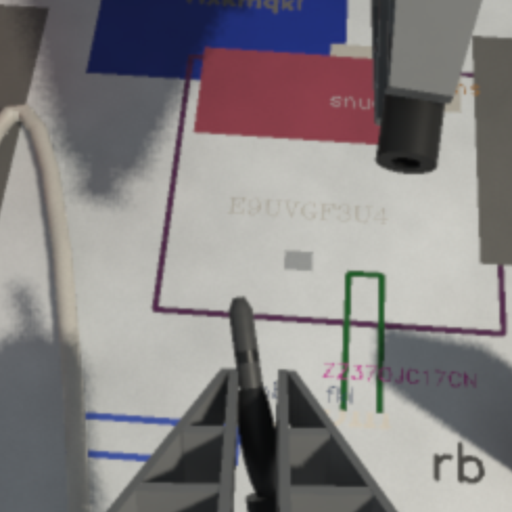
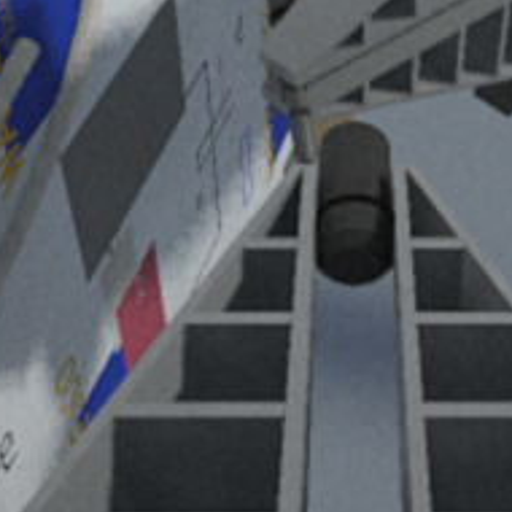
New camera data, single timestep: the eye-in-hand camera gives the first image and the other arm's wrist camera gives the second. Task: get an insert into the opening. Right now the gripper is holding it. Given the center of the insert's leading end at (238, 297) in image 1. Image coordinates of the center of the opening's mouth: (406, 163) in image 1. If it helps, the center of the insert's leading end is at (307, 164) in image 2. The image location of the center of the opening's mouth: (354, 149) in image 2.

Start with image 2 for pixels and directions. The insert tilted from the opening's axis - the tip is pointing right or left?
Right

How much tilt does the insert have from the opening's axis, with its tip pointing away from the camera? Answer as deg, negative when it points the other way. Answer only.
17

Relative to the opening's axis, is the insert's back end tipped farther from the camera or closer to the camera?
Closer

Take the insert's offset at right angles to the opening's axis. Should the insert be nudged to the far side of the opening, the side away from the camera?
No

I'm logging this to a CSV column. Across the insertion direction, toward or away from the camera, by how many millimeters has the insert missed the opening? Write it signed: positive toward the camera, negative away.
-25.6

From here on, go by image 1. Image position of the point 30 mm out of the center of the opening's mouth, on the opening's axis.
(383, 333)

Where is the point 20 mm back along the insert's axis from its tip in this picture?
(254, 408)

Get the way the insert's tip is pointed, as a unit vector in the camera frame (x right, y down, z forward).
[-0.14, -0.99, 0.00]

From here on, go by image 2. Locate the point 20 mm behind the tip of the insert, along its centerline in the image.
(293, 78)

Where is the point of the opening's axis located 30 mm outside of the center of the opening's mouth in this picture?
(354, 38)

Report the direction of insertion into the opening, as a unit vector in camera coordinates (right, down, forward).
[0.00, 0.58, -0.81]

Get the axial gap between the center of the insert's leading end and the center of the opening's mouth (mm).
26.3

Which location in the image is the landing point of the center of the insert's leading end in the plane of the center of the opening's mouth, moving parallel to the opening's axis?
(301, 268)

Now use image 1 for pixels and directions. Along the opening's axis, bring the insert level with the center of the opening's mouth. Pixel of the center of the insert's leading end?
(262, 157)

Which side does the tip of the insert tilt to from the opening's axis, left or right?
Left
